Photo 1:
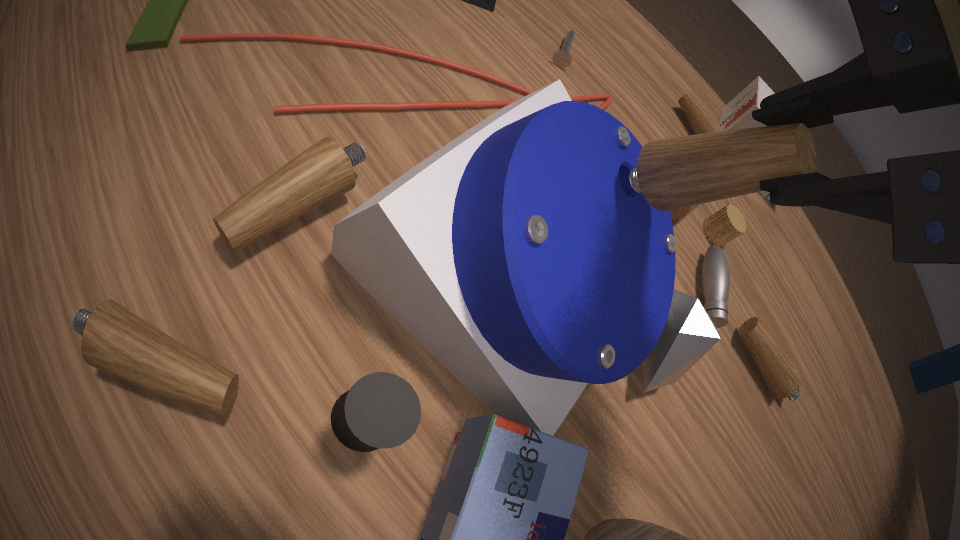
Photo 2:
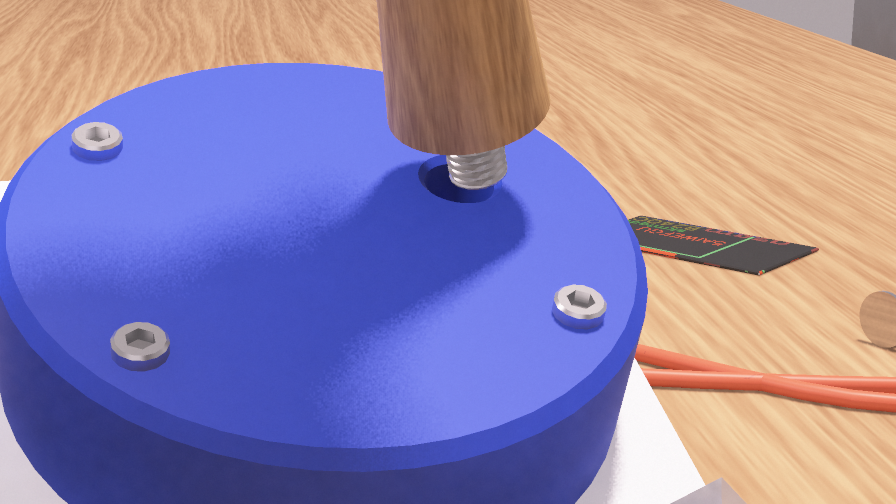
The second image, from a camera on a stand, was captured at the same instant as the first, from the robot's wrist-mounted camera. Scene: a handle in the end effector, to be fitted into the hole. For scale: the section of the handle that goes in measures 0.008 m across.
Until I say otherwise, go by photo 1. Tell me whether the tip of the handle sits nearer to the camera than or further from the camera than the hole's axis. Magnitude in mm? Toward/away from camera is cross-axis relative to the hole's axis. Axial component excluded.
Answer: further, 2 mm
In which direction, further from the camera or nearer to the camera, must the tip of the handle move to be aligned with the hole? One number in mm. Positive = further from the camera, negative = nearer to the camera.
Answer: -2
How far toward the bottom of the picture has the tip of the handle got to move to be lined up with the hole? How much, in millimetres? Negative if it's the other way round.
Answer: -1
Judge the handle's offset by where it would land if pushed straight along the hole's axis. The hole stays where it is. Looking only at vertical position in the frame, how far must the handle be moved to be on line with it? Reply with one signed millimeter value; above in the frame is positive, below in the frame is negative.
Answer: +1 mm
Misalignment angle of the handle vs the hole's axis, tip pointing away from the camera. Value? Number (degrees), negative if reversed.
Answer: +15
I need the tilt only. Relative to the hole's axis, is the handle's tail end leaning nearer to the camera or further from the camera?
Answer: nearer
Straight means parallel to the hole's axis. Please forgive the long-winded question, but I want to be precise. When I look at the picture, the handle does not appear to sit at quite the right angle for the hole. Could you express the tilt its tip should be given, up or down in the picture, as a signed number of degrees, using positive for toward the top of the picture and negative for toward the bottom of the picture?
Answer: -2°
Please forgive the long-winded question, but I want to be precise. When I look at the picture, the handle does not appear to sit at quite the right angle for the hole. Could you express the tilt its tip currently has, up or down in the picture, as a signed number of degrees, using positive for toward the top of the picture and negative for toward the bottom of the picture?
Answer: +2°
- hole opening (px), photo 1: (628, 179)
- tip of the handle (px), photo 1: (637, 180)
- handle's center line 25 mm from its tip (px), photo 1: (700, 168)
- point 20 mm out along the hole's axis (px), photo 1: (686, 166)
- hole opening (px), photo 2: (460, 178)
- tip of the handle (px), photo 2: (478, 173)
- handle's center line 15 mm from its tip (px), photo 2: (463, 77)
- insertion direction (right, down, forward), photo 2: [-0.13, 0.79, 0.60]
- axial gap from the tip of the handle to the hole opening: 2 mm
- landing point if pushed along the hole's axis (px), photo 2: (477, 184)
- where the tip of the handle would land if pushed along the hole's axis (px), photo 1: (633, 181)
